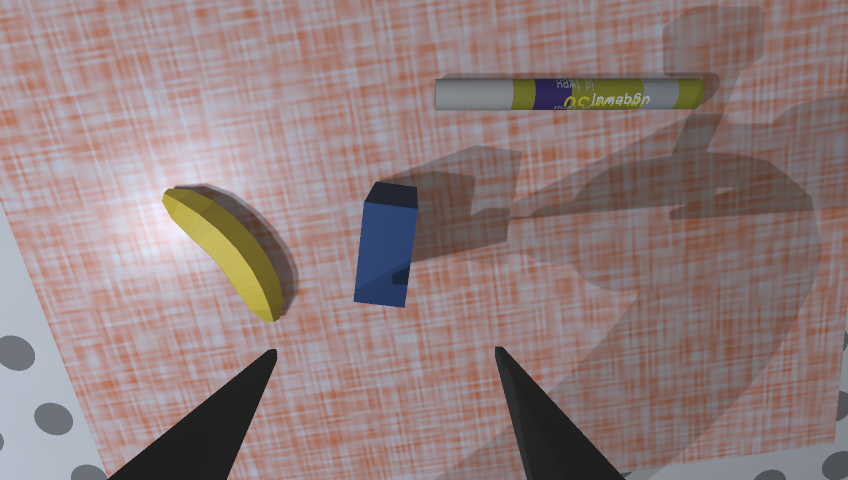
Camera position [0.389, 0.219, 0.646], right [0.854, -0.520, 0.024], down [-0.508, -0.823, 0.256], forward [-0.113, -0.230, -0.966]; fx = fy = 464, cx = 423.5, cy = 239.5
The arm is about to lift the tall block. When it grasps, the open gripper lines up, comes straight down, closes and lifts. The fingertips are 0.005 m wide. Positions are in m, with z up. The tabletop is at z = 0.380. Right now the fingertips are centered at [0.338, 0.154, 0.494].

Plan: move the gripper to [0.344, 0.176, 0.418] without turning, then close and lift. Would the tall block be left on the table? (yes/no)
no
